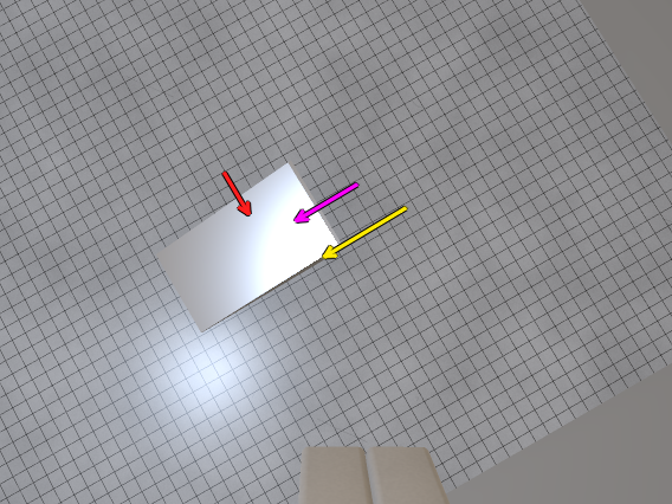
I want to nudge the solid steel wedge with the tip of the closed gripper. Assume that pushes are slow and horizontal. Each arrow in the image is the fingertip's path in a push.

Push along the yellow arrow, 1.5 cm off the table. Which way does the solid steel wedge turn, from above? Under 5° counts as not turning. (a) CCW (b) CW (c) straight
b

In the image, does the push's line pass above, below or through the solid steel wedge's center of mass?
Below it

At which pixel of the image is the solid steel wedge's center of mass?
(264, 239)

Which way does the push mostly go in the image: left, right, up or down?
left

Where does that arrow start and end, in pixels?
From (405, 208) to (324, 256)
